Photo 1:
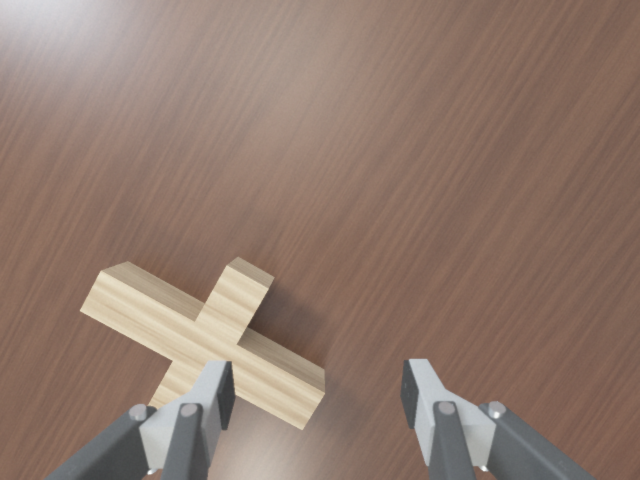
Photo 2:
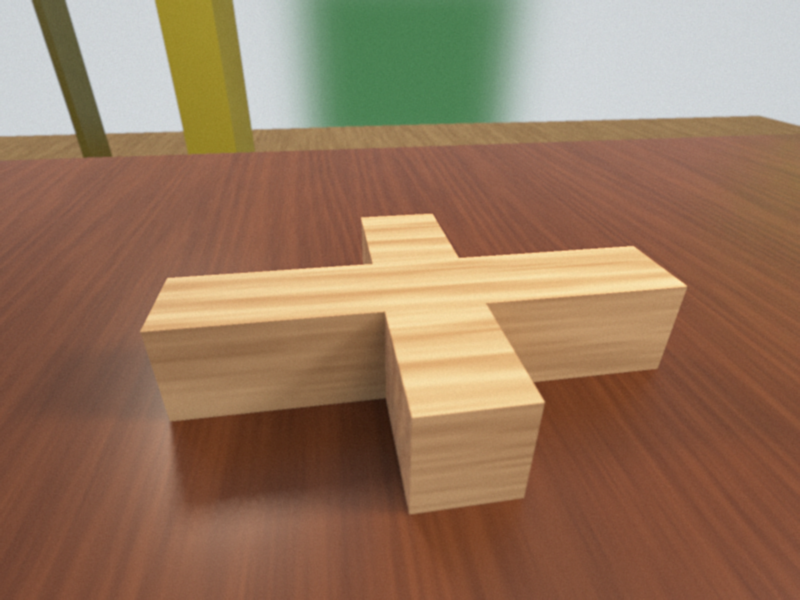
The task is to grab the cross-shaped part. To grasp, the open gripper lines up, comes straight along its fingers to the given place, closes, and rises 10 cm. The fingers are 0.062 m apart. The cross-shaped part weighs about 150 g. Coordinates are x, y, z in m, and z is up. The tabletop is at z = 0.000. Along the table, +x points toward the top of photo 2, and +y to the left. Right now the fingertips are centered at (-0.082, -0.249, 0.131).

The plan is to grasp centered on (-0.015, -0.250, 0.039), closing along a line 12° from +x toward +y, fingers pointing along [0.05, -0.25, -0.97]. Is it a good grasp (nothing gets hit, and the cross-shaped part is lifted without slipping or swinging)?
No.
